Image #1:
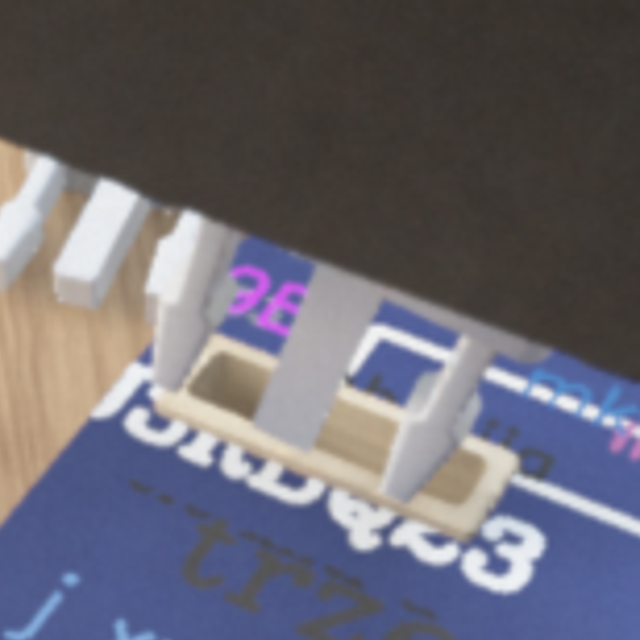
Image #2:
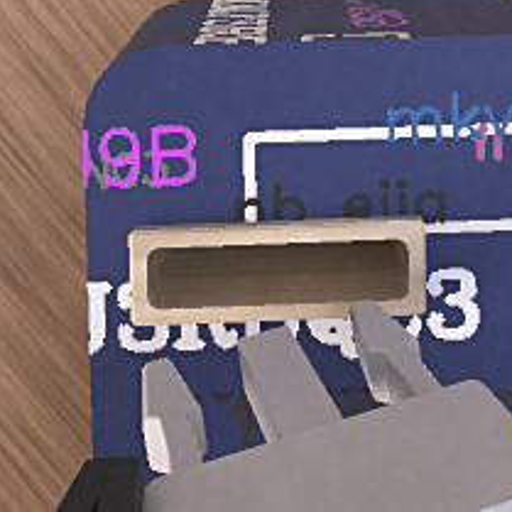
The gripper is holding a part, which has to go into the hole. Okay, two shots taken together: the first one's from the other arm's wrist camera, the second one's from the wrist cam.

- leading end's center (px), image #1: [290, 420]
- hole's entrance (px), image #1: [334, 425]
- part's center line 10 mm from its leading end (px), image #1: [319, 353]
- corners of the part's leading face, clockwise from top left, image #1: [174, 337], [429, 458], [407, 505], [149, 382]
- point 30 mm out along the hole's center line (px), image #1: [361, 170]
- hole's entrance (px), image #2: [278, 274]
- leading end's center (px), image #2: [265, 356]
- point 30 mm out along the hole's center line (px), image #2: [276, 402]
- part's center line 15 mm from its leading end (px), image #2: [300, 424]
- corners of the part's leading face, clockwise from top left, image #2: [142, 364], [372, 298], [380, 349], [152, 417]
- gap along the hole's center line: 6.1 mm
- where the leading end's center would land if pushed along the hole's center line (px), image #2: [266, 332]
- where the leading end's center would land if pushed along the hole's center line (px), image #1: [286, 465]
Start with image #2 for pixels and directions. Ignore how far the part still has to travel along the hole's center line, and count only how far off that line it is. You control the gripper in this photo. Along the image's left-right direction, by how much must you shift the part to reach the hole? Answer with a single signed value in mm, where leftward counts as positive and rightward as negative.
-1.2 mm
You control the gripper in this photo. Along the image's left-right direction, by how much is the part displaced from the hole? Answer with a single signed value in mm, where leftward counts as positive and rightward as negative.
+1.2 mm
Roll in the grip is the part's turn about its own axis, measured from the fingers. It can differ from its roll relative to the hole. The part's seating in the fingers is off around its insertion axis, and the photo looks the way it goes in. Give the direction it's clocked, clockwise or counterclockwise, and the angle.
counterclockwise, 8°
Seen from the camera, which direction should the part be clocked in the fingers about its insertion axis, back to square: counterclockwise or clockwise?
clockwise
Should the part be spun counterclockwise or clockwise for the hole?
Clockwise
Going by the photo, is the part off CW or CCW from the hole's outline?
It's off 8° CCW.
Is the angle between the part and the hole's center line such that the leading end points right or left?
left
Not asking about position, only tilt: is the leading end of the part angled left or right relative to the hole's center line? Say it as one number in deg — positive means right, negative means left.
-14
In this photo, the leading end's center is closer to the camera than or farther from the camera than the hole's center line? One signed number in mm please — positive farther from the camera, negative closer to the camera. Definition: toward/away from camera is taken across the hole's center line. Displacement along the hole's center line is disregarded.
6.8
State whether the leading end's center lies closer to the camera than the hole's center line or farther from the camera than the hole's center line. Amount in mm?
6.8 mm farther
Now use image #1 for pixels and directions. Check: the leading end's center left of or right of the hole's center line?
left
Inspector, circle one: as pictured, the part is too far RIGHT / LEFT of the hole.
Left
